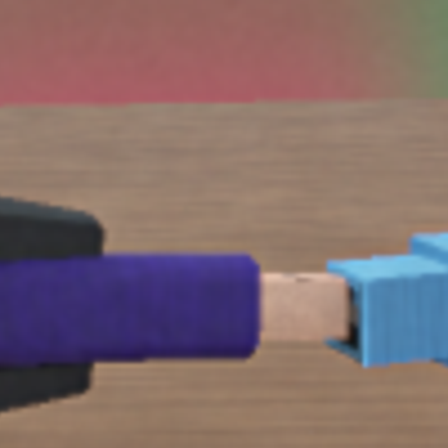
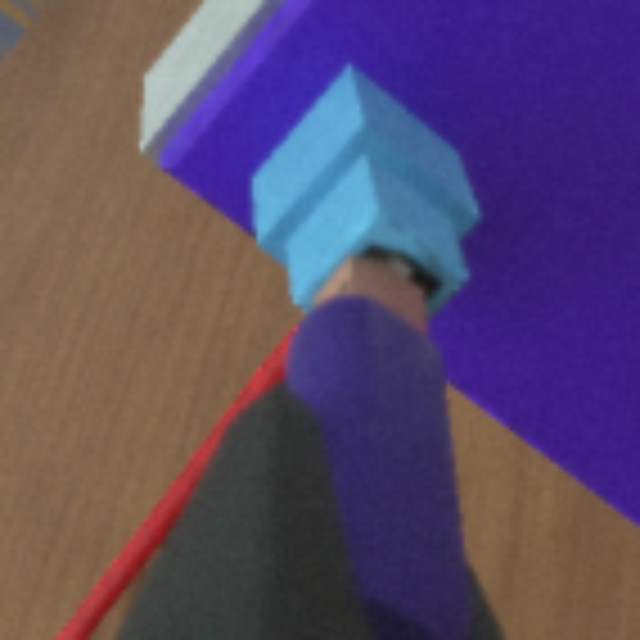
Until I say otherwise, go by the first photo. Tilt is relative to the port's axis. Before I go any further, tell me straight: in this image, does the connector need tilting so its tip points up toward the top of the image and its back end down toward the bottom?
Yes
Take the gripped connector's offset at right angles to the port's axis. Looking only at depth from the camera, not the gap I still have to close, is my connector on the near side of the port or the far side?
It's on the far side.
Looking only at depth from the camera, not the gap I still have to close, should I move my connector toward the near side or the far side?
Toward the near side.
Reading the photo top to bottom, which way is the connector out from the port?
Toward the top
